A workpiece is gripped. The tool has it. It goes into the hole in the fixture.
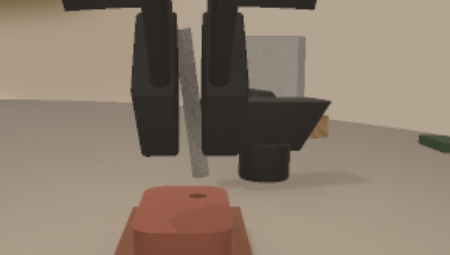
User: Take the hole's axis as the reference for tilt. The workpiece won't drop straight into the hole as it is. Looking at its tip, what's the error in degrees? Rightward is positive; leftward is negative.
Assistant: +7°
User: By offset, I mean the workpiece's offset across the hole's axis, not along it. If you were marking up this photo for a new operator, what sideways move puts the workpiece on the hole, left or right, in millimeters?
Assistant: Left, 0.9 mm
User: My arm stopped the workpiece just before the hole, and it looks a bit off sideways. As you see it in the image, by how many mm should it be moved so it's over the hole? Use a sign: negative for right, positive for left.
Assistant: +0.9 mm
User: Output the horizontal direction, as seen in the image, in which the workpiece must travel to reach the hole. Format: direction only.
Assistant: left
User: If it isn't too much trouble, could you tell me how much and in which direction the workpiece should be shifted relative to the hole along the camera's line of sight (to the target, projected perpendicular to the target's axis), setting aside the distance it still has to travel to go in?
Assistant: 6.9 mm away from the camera
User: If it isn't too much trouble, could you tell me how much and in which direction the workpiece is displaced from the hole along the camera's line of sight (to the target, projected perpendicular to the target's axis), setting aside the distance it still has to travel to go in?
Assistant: 6.9 mm toward the camera
